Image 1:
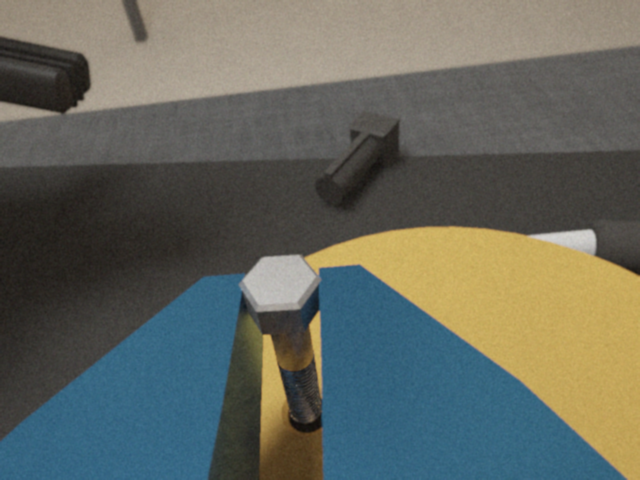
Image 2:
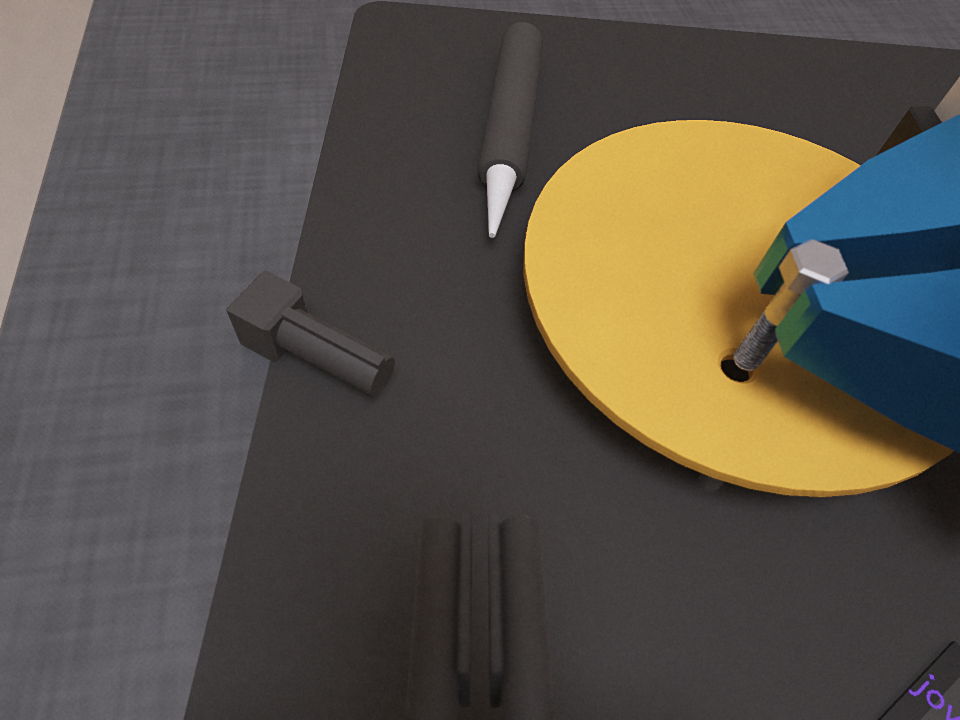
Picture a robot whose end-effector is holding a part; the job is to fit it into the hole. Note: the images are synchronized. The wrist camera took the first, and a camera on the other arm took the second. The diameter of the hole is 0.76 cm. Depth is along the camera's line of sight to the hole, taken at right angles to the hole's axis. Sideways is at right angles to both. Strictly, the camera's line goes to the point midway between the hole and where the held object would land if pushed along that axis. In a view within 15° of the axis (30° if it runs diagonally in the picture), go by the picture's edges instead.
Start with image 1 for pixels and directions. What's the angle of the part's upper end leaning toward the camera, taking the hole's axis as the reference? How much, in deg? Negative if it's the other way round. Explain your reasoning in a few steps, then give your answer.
If it were straight, the part would be seen about 28° from end-on
It's seen about 28° from end-on
Its upper end leans 28 - 28 = 0°
Answer: 0
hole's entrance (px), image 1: [307, 410]
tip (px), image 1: [305, 408]
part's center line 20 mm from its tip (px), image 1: [292, 343]
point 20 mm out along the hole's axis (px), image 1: [294, 347]
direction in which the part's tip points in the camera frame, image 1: [0.05, 0.72, 0.69]
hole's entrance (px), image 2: [738, 365]
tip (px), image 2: [745, 360]
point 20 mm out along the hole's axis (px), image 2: [777, 313]
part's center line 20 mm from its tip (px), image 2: [785, 306]
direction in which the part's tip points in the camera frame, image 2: [-0.07, 0.54, 0.84]
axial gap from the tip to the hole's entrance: 2.3 mm
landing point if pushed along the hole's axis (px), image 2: [741, 365]
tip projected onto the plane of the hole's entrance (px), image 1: [307, 414]
